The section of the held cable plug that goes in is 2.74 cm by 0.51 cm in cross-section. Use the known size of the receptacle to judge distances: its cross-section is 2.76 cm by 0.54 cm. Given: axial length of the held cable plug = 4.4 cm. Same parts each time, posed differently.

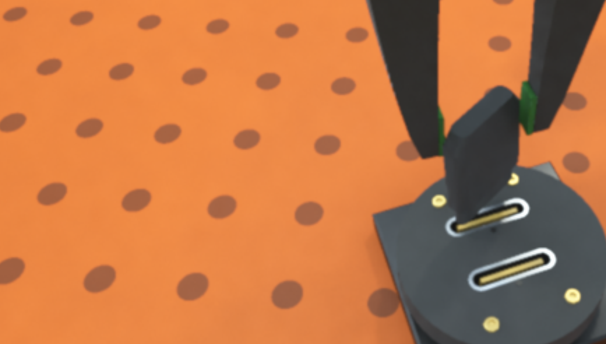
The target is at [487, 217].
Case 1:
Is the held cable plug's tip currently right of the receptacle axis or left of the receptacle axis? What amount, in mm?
1.5 mm left
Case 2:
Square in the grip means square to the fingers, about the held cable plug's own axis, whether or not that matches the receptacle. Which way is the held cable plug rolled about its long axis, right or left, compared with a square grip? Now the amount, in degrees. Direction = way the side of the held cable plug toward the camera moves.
31.4° right
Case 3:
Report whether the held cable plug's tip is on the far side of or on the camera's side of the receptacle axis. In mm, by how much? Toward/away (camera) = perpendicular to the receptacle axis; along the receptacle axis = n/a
2.7 mm to the far side
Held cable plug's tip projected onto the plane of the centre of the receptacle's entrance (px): [483, 210]

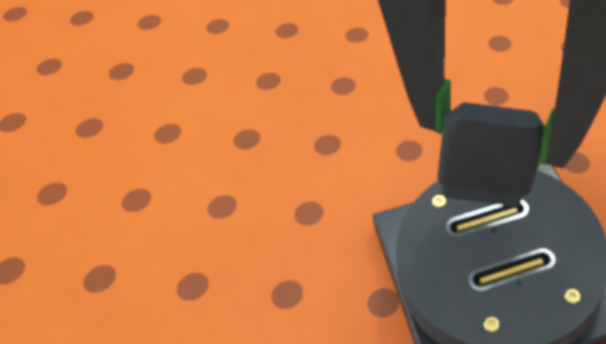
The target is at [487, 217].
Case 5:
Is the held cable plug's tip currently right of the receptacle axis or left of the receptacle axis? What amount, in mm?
2.7 mm left
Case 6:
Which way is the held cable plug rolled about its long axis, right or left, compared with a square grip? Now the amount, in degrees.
15.7° right
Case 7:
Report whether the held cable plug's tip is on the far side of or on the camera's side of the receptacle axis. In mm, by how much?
1.6 mm to the far side
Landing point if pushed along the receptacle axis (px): [480, 212]

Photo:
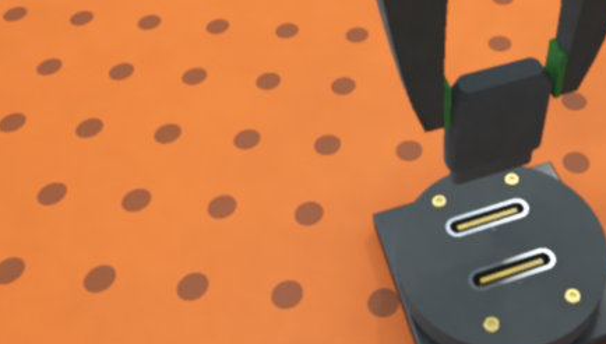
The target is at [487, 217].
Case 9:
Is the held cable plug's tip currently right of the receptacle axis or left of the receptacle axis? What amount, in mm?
0.0 mm
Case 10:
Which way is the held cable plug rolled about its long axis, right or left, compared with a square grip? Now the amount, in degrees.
0.0°
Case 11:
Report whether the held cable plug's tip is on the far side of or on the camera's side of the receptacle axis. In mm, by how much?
0.1 mm to the far side
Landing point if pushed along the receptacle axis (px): [487, 217]

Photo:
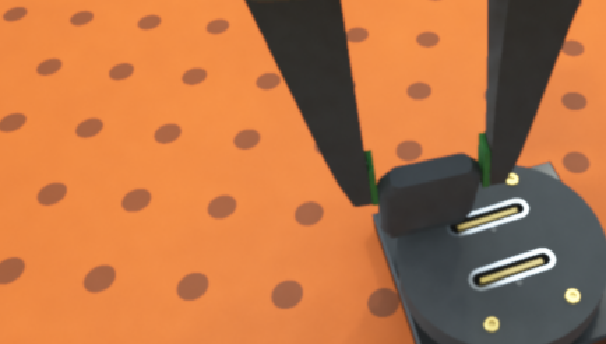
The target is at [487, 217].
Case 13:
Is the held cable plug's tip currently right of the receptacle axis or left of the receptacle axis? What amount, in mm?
21.4 mm left
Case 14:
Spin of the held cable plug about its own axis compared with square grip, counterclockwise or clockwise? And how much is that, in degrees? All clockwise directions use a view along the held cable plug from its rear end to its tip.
4.3° counterclockwise
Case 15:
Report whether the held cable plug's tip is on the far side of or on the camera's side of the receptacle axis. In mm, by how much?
4.5 mm to the camera's side
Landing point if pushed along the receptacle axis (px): [425, 227]

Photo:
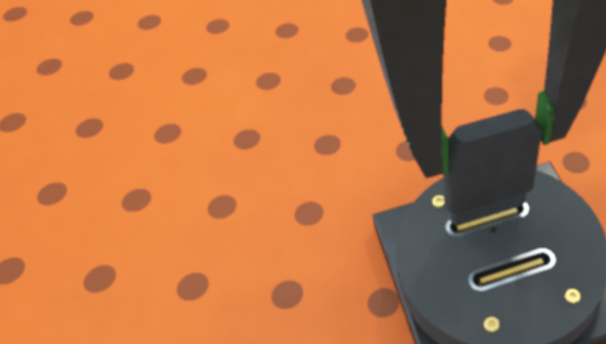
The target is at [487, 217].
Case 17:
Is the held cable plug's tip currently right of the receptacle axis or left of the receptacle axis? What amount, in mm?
0.0 mm
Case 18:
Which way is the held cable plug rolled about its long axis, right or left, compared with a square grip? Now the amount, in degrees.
0.0°
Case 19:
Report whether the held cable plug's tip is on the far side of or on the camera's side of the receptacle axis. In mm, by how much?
0.0 mm
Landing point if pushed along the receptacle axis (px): [487, 217]

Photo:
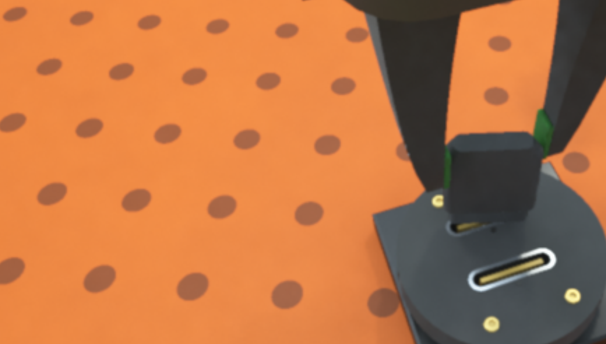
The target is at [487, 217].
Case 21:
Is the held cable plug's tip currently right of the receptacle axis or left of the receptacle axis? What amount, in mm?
0.1 mm right
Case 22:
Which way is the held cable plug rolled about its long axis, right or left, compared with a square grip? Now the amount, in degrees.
17.4° left
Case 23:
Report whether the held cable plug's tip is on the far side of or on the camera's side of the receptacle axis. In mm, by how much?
0.0 mm
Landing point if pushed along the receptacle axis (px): [487, 217]

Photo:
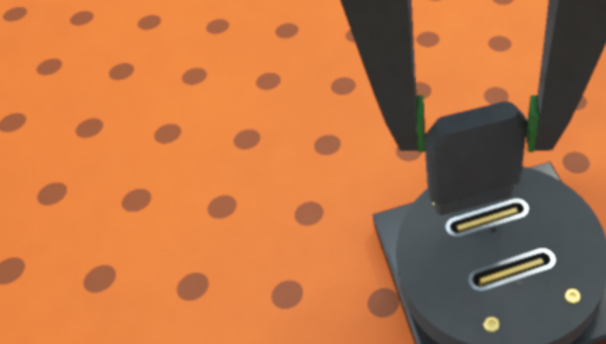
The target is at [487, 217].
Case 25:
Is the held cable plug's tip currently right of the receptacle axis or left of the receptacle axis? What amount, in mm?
4.9 mm left
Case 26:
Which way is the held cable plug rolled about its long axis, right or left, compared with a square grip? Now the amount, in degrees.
17.0° right
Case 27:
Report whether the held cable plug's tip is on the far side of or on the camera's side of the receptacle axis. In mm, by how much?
0.8 mm to the camera's side
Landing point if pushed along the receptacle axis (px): [473, 218]

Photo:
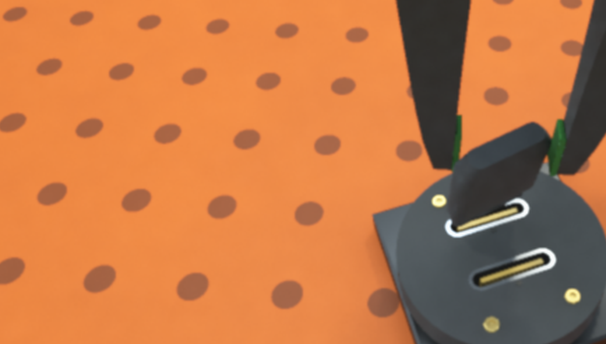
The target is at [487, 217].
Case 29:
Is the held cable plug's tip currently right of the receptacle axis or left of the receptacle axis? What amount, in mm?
0.4 mm left
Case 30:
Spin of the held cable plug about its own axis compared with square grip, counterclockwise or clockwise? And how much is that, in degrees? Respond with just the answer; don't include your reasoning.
30.0° counterclockwise
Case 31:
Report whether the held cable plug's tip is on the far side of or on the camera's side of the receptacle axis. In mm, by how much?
2.2 mm to the camera's side
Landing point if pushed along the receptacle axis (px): [486, 222]
